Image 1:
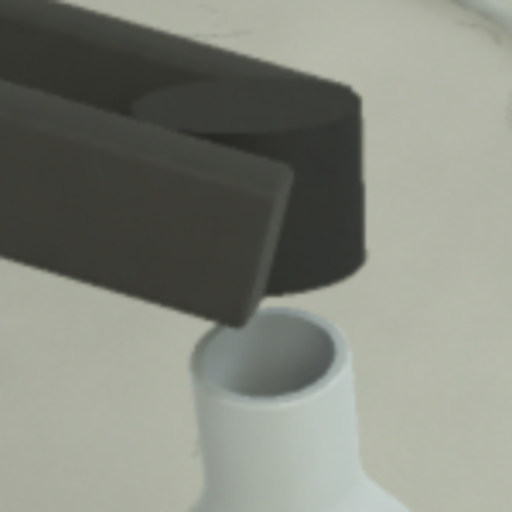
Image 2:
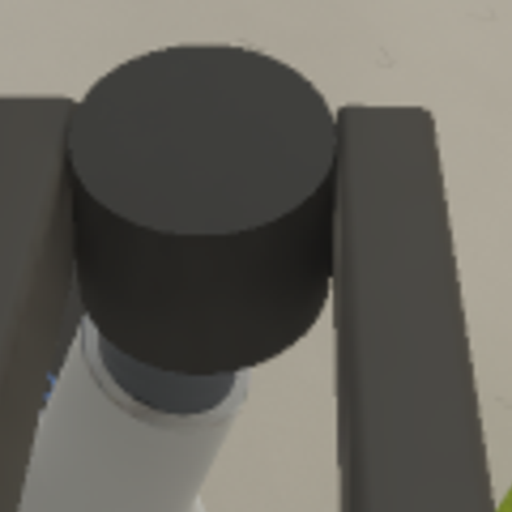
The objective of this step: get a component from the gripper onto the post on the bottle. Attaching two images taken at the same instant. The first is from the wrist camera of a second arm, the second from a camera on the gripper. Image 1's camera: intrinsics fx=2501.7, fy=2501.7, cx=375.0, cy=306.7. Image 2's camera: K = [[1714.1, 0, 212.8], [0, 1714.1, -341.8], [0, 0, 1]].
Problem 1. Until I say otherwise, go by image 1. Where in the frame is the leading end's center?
[253, 264]

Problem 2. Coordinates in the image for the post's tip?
[269, 355]

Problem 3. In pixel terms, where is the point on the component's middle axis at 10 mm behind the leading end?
[248, 144]

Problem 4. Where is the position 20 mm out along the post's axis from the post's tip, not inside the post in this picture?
[248, 156]

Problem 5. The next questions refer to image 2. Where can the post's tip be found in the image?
[167, 350]

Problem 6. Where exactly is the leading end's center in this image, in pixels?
[204, 271]

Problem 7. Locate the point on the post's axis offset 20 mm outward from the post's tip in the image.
[255, 161]

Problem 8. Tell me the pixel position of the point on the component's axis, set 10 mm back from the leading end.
[202, 169]

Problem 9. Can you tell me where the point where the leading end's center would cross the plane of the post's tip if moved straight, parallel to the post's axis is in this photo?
[165, 356]

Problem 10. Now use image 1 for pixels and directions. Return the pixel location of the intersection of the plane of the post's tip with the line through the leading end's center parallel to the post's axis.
[263, 353]

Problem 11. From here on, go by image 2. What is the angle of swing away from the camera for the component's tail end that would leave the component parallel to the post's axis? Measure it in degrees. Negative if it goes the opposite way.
6.6

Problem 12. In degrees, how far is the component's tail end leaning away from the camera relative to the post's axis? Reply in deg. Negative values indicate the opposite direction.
-6.6

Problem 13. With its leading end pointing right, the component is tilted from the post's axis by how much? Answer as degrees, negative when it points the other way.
17.9

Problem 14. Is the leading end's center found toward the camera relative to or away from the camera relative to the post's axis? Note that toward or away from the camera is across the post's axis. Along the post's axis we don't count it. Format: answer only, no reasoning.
toward

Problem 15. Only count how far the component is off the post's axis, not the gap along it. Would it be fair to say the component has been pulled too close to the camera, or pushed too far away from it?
pulled
